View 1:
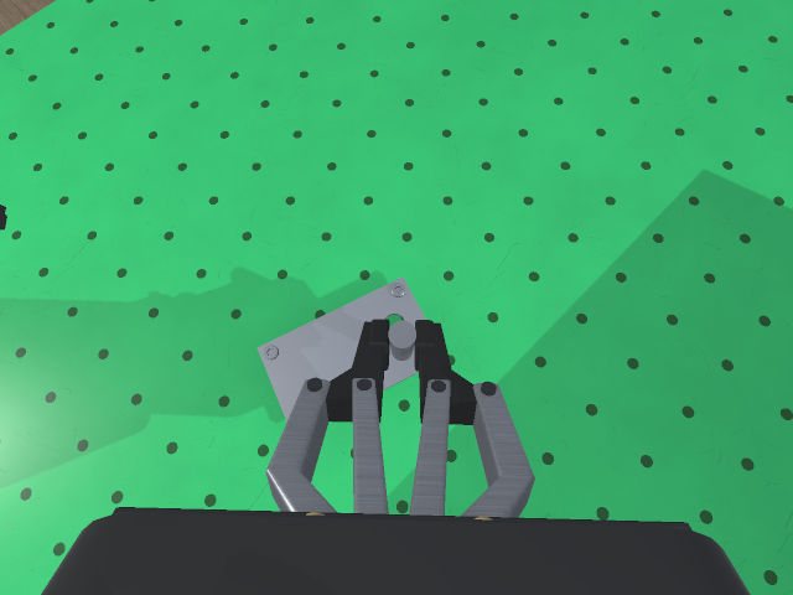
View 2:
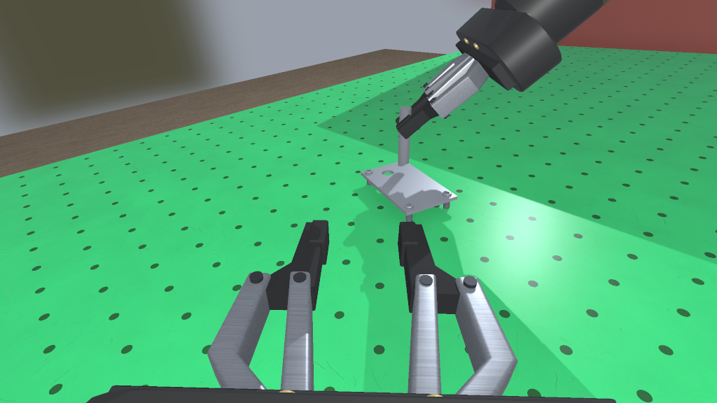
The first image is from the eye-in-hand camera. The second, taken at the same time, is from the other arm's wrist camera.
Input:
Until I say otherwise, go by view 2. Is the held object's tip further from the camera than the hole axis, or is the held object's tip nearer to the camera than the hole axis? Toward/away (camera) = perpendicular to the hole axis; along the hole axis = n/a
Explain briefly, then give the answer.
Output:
View 2: leading end at [403, 162], hole at [387, 172]
View 1: leading end at [402, 350], hole at [394, 323]
Let g be the gap along the axis, d the offset away from view 2's camera, and s the offset to the right in view 2
s ≈ 13.8 mm
In view 2 it looks 8.5 mm out along the axis: 0.89 g + 0.45 d - 0.01 s = 8.5
In view 1 it looks 1.1 mm across the axis (right is positive): 0.97 d - 0.23 s = 1.1
Solving: g = 7.5 mm, d = 4.4 mm
Final answer: further
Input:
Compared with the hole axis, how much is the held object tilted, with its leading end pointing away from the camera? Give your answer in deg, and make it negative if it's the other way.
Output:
-2
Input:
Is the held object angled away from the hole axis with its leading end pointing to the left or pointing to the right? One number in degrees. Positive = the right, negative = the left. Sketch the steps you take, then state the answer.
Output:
Leading end at [403, 162]
30 mm back along its center line: [404, 129]
If it were straight, that would be at [403, 129]
The difference has a component of 1.8 px to the right
At about 1.21 px/mm, that's 1.8 / 1.21 = 1.5 mm
Its top leans asin(1.5 / 30) = 3° that way, so its leading end points to the left
Final answer: -3
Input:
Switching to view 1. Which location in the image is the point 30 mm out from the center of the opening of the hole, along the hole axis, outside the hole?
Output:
[391, 307]
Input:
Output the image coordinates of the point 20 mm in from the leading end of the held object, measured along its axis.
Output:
[402, 344]
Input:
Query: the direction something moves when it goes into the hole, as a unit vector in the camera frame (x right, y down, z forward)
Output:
[0.04, 0.29, 0.96]
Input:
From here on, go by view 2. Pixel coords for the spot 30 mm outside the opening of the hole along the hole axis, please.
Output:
[386, 140]
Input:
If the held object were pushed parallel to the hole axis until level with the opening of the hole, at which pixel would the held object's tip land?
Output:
[403, 170]
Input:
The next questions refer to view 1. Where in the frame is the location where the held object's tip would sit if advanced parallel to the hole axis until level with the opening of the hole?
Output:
[402, 352]
